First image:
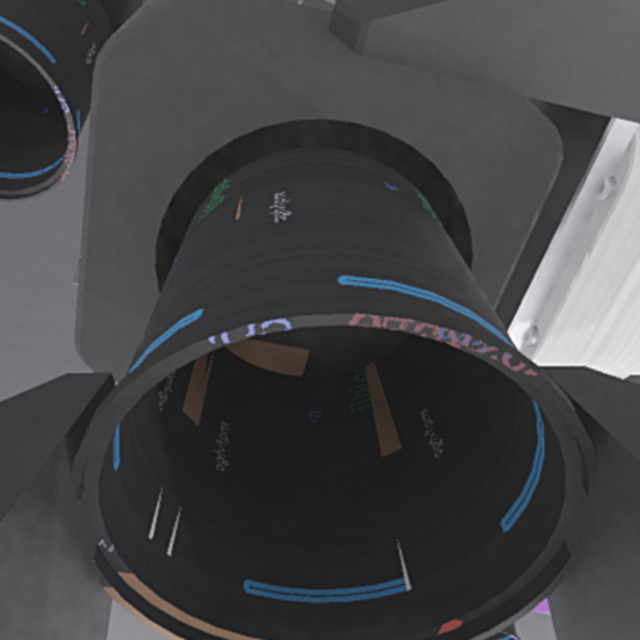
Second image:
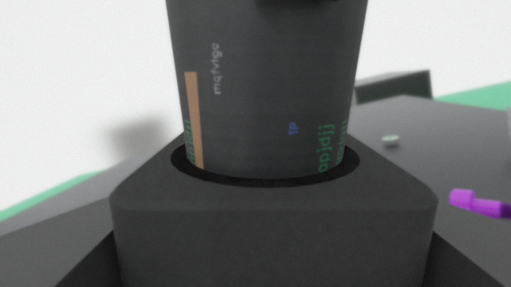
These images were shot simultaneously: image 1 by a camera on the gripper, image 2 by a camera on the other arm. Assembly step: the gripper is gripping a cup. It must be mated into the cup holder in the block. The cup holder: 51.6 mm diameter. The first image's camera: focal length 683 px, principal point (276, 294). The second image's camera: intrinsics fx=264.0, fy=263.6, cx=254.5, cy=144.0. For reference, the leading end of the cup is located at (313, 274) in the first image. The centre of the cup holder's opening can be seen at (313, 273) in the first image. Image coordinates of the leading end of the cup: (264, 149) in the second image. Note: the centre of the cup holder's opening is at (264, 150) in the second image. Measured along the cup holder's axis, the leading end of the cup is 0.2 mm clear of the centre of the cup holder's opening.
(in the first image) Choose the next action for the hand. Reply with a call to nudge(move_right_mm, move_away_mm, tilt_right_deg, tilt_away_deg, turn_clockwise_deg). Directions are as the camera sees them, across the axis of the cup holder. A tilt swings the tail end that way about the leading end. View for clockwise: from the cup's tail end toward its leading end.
nudge(0.0, 0.0, 0, 0, 0)
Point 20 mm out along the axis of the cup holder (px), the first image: (318, 346)
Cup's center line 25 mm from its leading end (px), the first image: (319, 370)
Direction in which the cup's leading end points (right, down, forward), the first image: [0.01, -0.53, 0.85]
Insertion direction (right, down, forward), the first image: [0.01, -0.53, 0.85]
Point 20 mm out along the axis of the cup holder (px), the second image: (264, 78)
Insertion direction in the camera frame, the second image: [0.00, 0.96, 0.26]
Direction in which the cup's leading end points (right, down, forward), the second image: [0.00, 0.96, 0.26]
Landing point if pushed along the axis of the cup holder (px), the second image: (264, 150)
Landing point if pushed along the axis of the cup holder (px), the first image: (313, 273)
